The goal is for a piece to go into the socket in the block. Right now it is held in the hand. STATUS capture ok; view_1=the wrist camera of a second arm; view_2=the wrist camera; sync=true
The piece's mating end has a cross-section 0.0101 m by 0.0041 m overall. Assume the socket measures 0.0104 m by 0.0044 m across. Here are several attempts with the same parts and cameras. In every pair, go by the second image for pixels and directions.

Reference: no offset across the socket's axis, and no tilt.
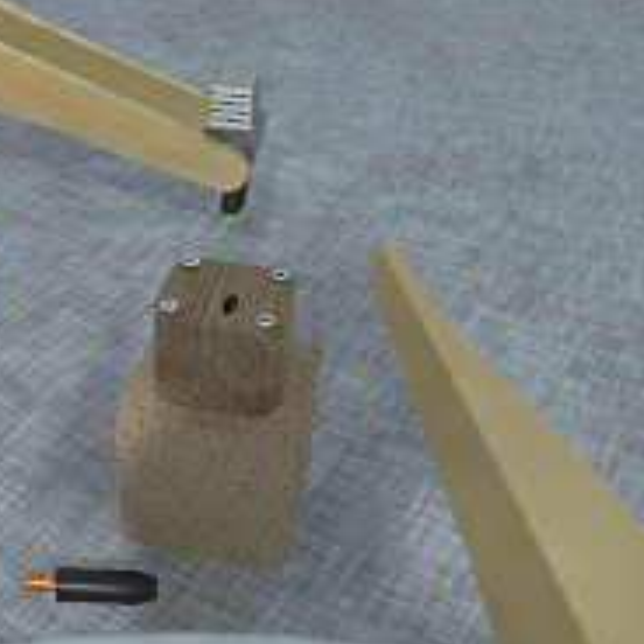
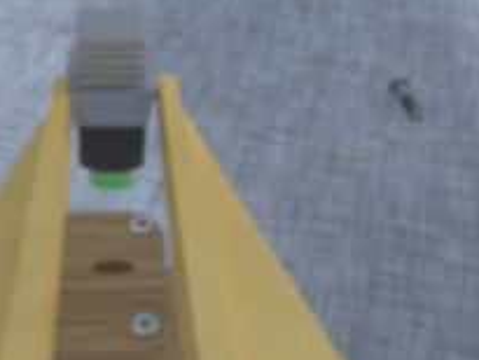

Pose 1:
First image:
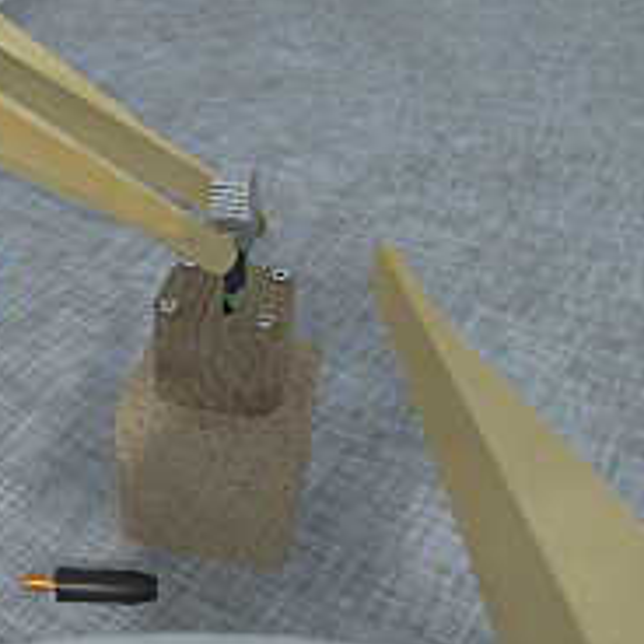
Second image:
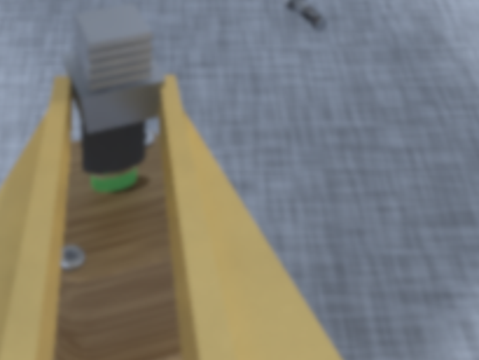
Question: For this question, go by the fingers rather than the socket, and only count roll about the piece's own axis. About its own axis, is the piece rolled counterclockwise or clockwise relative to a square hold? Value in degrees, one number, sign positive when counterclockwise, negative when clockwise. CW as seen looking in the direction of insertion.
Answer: 17.1
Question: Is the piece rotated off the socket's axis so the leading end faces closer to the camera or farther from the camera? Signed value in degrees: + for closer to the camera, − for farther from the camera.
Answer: -1.1
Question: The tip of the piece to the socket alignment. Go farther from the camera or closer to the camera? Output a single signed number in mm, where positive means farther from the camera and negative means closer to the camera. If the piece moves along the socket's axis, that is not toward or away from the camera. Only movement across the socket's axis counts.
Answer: -0.2
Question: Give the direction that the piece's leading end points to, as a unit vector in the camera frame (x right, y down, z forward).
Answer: [0.01, 0.81, 0.59]

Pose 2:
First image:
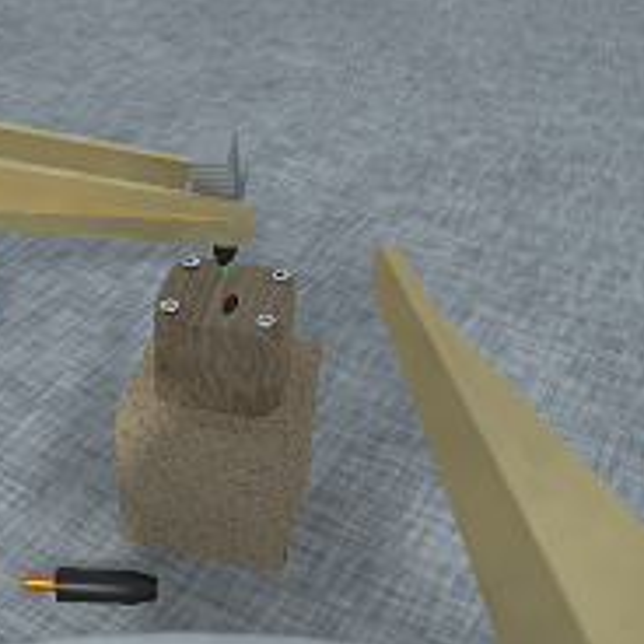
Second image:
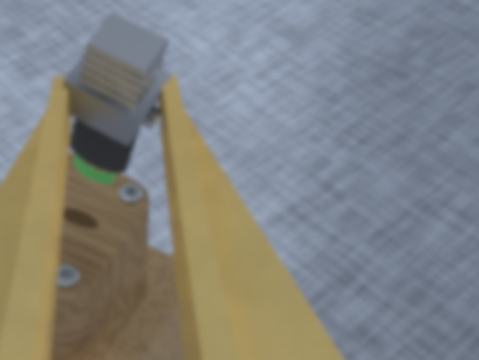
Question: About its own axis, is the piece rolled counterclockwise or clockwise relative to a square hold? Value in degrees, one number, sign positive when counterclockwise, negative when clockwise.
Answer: -27.7
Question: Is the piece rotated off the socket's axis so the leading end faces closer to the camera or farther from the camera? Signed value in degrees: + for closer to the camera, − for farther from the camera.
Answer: -11.0
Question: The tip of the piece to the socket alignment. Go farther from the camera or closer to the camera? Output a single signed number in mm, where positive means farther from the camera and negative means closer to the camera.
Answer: 2.3
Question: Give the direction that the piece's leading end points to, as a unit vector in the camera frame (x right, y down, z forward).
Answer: [-0.16, 0.69, 0.71]

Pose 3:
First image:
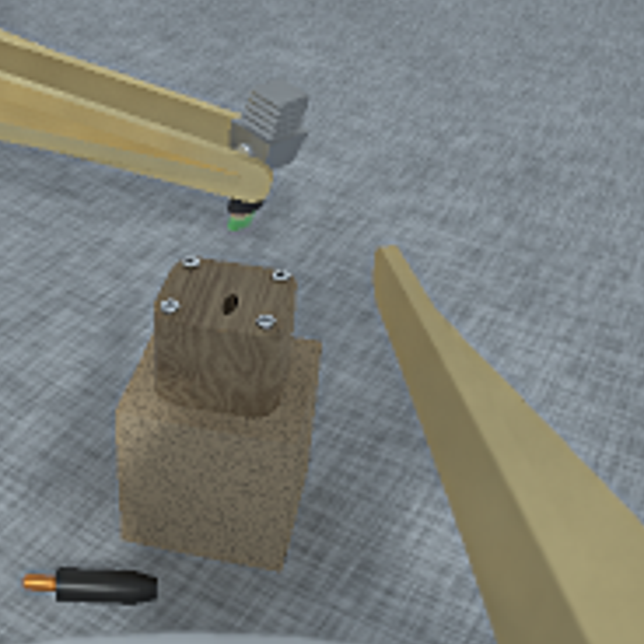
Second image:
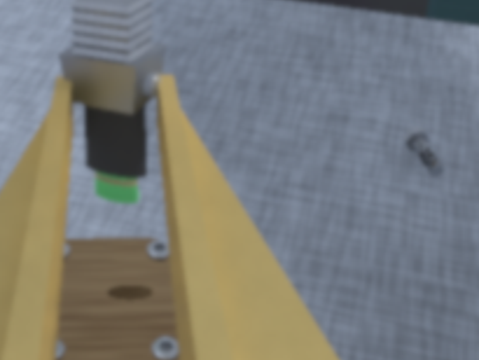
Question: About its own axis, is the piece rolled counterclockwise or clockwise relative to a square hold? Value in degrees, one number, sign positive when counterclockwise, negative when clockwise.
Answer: -28.2
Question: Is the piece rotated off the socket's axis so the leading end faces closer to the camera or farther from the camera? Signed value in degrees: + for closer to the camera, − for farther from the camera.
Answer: 13.2
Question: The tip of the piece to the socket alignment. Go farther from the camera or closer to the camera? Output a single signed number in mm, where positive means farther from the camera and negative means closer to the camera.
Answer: -1.3
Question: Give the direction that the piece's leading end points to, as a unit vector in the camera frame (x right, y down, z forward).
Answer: [0.02, 0.96, 0.28]

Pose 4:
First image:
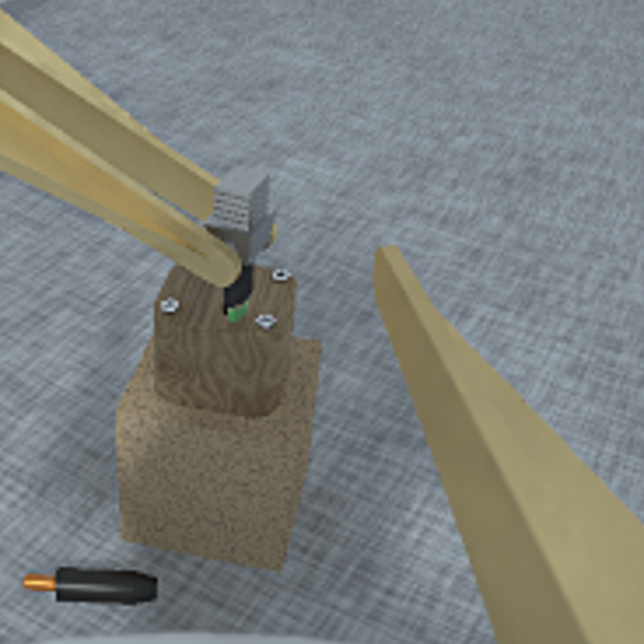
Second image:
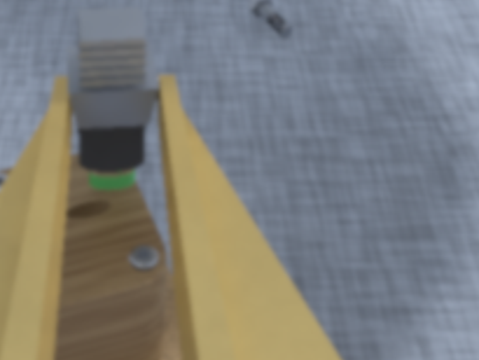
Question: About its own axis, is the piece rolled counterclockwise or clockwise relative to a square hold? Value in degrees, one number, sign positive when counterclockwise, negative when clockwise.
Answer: 3.8
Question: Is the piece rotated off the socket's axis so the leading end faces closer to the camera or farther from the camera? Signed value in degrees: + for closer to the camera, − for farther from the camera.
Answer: -0.6
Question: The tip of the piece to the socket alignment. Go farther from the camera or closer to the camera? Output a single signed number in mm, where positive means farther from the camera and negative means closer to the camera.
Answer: -5.3
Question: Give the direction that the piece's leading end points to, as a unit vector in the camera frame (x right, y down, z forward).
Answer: [0.01, 0.80, 0.60]

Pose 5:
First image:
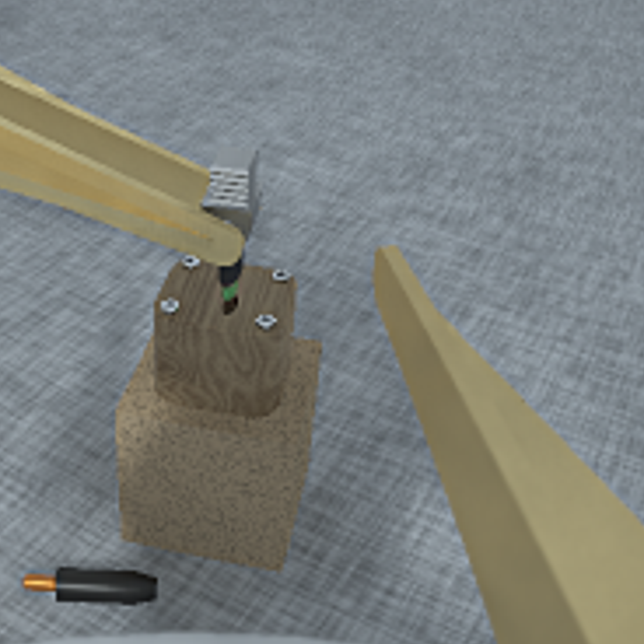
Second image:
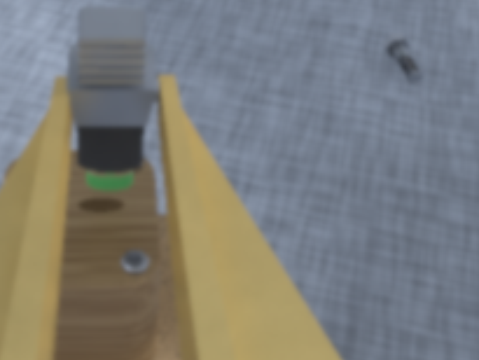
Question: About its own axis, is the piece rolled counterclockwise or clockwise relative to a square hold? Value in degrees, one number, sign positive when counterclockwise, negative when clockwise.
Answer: 0.0
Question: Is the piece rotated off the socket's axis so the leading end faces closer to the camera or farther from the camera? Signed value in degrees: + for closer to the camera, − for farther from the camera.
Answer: 0.1
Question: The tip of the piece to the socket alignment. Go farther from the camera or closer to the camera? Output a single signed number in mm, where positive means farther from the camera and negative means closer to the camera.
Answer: -0.2
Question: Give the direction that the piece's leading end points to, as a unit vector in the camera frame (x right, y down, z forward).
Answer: [-0.01, 0.81, 0.59]
